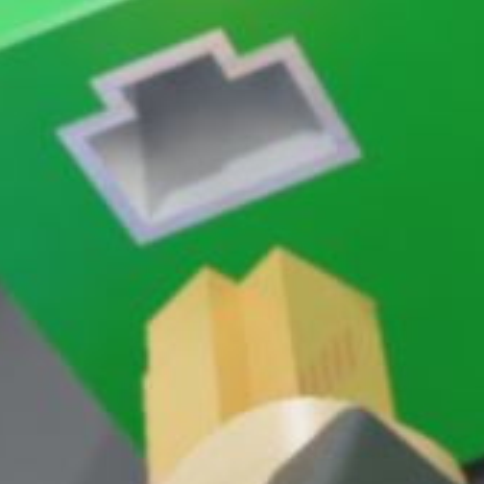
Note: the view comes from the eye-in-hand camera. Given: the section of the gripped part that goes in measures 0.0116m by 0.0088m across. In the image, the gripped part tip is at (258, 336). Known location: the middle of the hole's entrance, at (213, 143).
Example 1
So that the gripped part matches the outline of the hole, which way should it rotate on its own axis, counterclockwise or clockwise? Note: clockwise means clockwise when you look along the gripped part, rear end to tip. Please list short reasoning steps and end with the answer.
Across its tip, its midline runs from (193, 301) to (321, 368)
Matched to the hole, that would run from (221, 283) to (294, 386)
So it's rolled about 26° counterclockwise
Answer: clockwise
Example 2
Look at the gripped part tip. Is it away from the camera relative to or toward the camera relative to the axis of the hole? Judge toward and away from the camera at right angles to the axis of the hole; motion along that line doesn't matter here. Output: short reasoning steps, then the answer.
Tip at (258, 336), hole at (213, 143)
Gap along the axis ≈ 13.3 mm
Pushed straight in, it lands at (242, 193)
Its miss has a component of 51.8 px away from the camera
Scale that way ≈ 13.43 px/mm
Offset = 51.8 / 13.43 = 3.9 mm
Answer: away
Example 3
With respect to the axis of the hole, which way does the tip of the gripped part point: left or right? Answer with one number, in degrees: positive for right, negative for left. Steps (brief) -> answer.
Tip at (258, 336)
10 mm back along its center line: (273, 459)
If it were straight, that would be at (273, 459)
The difference has a component of 0.0 px left
At about 19.72 px/mm, that's 0.0 / 19.72 = 0.0 mm
Its rear end leans asin(0.0 / 10) = 0° that way
Answer: 0
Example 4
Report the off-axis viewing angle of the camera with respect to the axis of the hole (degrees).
36
